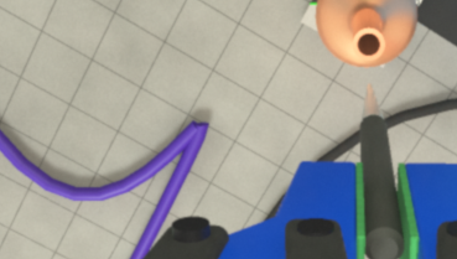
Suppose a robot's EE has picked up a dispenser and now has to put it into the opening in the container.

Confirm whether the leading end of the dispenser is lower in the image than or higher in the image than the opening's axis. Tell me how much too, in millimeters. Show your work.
Leading end at [369, 85], opening at [368, 44]
Gap along the axis ≈ 10.1 mm
Pushed straight in, it lands at [368, 77]
Its miss has a component of 32.7 px down in the image
Scale that way ≈ 3.64 px/mm
Offset = 32.7 / 3.64 = 9.0 mm
Final answer: 9.0 mm lower
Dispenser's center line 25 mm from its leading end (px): [371, 110]
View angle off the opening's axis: 10 degrees
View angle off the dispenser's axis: 13 degrees
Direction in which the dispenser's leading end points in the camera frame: [0.00, -0.36, 0.93]
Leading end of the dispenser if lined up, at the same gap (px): [369, 51]
